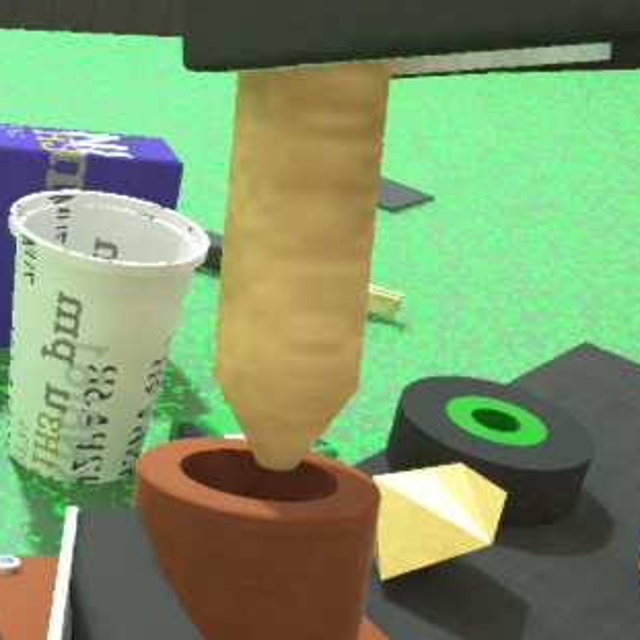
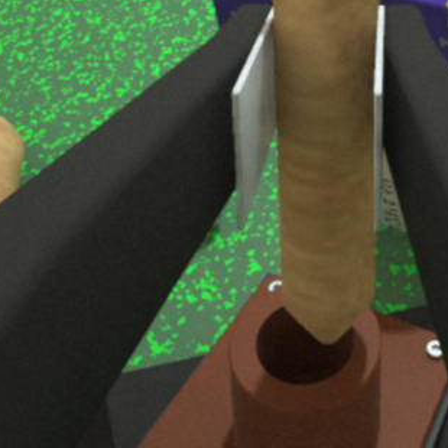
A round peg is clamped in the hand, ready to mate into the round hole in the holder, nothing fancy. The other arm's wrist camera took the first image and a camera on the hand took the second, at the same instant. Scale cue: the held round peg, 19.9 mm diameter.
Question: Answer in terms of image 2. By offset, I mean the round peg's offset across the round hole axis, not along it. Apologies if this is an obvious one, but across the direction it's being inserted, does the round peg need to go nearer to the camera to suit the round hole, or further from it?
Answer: nearer
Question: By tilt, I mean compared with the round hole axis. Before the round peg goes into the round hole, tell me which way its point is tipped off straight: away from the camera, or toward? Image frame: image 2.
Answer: Toward
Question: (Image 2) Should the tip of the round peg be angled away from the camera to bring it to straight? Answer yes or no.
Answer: yes
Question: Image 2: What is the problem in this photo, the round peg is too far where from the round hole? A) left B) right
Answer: B
